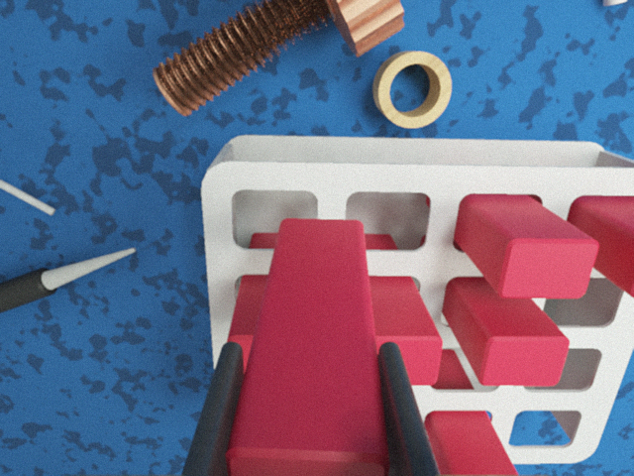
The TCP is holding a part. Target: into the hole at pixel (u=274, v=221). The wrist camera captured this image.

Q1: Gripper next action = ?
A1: Tilt the part's rear end 4° to the right and 6° toward the viewer, pivoting on its tip. Shift the part 15.4 mm to the left and 1.7 mm toward the viewer. Then guide it straight in.
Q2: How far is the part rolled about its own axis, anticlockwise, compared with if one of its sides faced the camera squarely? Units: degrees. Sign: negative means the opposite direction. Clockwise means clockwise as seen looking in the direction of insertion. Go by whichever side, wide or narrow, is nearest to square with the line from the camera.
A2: 2
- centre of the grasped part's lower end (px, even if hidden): (321, 244)
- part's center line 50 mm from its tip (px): (314, 355)
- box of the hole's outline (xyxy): [230, 189, 318, 251]
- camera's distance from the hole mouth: 15.9 cm
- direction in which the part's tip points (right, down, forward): [0.05, -0.48, 0.87]
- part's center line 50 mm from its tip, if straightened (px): (332, 337)
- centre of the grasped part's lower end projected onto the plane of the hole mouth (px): (319, 225)
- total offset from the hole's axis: 15.5 mm
